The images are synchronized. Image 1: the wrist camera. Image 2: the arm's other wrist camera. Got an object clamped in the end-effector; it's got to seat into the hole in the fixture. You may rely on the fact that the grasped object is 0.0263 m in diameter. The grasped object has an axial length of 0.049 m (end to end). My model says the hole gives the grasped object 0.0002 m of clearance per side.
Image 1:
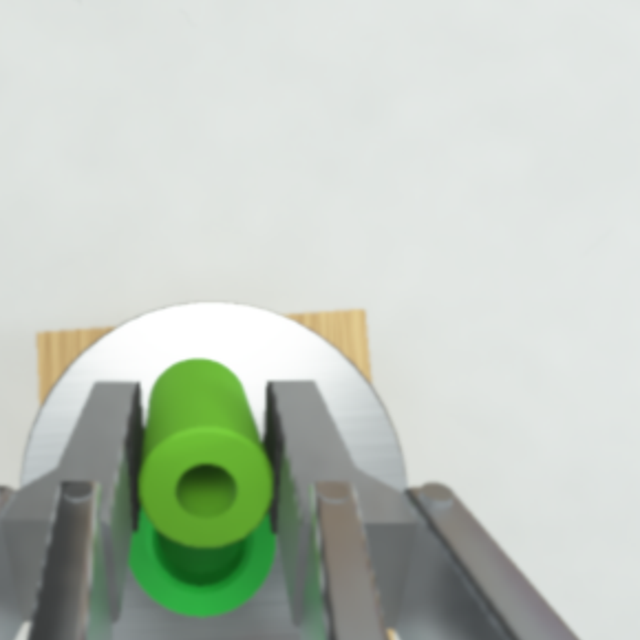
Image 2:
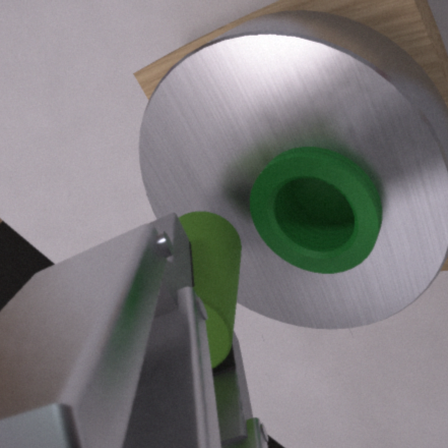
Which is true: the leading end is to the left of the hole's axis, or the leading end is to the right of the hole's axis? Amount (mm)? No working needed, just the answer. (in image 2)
23.7 mm left
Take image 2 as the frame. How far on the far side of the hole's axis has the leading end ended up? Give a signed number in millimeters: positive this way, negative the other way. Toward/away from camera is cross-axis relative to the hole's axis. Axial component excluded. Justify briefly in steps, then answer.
Leading end at [202, 247], hole at [311, 219]
Gap along the axis ≈ 10.2 mm
Pushed straight in, it lands at [216, 230]
Its miss has a component of 64.5 px to the far side
Scale that way ≈ 2.29 px/mm
Offset = 64.5 / 2.29 = 28.2 mm
Answer: +28.2
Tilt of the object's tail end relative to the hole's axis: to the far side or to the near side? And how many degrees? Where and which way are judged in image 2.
20° to the near side
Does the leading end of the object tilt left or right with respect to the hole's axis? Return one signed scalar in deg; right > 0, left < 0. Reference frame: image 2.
-14
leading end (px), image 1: [197, 403]
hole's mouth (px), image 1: [199, 538]
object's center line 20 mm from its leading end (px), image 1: [200, 433]
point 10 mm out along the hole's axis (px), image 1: [199, 544]
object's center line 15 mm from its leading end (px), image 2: [197, 269]
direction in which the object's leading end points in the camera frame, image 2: [0.23, -0.51, 0.83]
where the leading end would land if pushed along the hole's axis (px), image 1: [197, 406]
